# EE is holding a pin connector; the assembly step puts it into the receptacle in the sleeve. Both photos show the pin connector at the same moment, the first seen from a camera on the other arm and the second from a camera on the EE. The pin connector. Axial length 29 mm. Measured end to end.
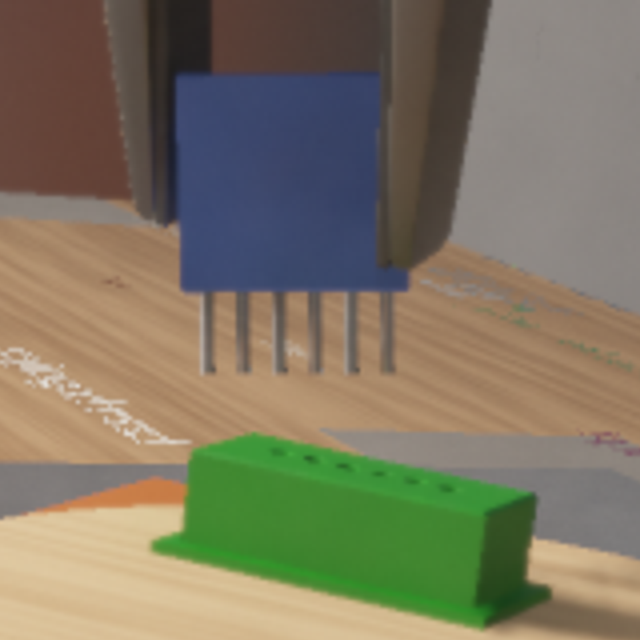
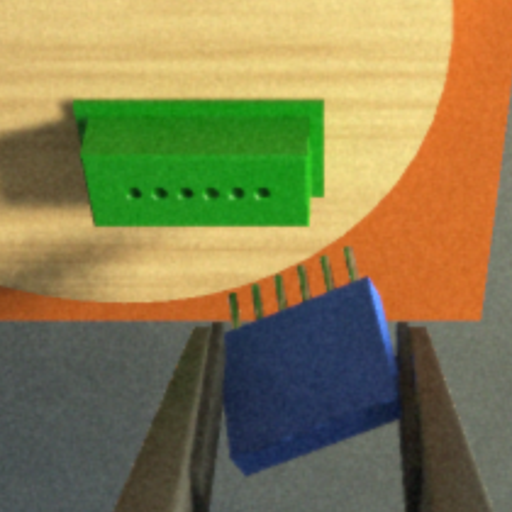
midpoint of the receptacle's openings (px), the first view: (364, 470)
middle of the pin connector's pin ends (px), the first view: (297, 373)
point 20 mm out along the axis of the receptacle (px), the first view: (391, 258)
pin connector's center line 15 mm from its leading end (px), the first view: (295, 218)
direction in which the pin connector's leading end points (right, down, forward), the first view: [0.01, 0.98, 0.17]
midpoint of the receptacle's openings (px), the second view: (197, 193)
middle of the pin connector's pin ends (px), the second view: (289, 272)
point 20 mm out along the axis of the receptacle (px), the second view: (184, 298)
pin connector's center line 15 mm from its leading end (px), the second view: (304, 354)
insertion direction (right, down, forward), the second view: [0.00, -0.71, 0.70]
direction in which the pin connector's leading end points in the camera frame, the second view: [-0.15, -0.71, 0.68]
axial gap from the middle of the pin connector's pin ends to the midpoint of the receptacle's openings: 6 mm
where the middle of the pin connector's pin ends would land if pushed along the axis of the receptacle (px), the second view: (290, 243)
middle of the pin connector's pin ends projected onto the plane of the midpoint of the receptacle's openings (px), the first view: (290, 432)
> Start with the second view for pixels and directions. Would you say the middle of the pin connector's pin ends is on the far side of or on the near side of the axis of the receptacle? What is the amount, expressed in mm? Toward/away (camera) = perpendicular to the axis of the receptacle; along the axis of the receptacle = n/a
8 mm to the far side
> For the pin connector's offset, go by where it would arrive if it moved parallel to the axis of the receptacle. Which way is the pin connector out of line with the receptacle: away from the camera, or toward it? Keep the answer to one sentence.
It is out of line away from the camera.
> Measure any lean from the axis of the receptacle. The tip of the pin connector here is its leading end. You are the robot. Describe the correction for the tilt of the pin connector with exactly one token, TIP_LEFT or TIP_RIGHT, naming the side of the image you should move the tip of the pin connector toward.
TIP_RIGHT
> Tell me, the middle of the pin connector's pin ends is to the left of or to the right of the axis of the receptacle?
right
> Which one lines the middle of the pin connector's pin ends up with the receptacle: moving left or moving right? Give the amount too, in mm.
13 mm left
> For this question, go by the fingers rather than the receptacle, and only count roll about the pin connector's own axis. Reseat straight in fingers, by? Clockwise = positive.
+22°
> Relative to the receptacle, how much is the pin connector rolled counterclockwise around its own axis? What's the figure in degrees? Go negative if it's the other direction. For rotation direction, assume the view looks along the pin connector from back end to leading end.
22
